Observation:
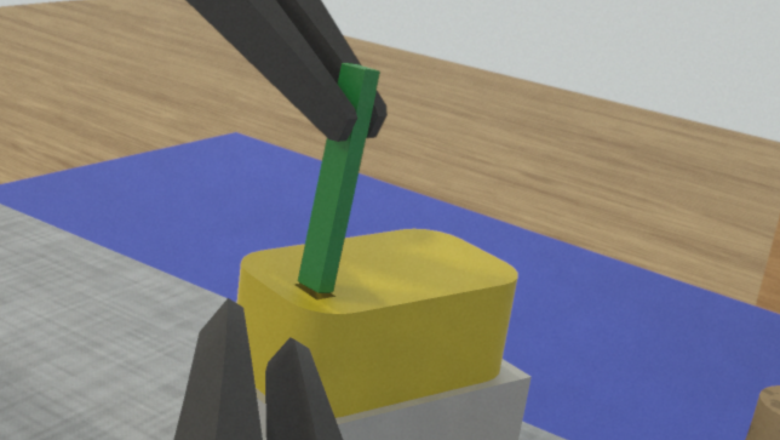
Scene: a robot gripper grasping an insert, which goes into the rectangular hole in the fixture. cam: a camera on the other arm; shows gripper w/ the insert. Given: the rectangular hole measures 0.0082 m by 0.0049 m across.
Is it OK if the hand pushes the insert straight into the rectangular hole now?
Not yet. Tilt the insert's top 4.5° to the left and 8.3° toward the viewer, pivoting on its tip. Then slide it straight in.
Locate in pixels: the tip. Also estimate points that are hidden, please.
x=315, y=287
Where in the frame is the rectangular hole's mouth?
x=314, y=290
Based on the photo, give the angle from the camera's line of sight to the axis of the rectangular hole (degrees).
66.8°
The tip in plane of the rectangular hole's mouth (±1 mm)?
yes
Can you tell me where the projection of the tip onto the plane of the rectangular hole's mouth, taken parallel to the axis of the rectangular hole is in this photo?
x=314, y=290
